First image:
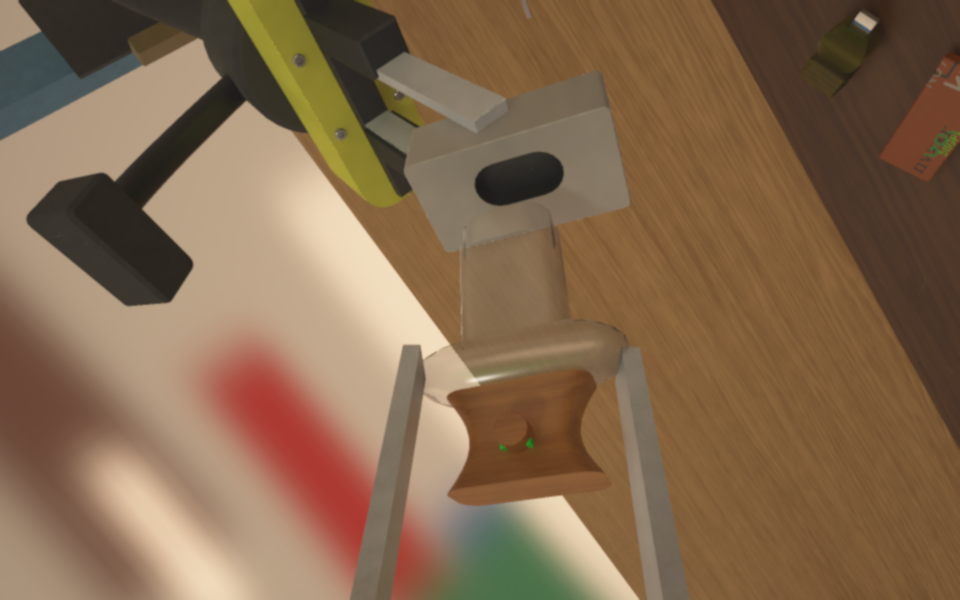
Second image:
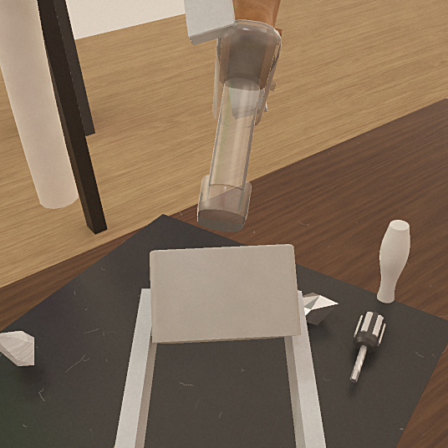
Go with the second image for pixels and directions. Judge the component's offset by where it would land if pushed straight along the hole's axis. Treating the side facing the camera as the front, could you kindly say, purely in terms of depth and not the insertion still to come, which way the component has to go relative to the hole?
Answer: Toward the back
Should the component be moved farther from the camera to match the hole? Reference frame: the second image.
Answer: Yes
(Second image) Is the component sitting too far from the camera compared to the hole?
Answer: No
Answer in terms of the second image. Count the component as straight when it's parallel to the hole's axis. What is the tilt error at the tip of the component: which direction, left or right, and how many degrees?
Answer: Left, 12°
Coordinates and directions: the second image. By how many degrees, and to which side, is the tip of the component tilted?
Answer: 12° to the left
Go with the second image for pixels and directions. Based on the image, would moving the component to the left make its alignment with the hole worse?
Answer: No
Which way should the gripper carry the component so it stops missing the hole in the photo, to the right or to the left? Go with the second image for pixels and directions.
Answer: It should carry it to the left.
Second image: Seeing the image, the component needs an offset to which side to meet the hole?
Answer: The left
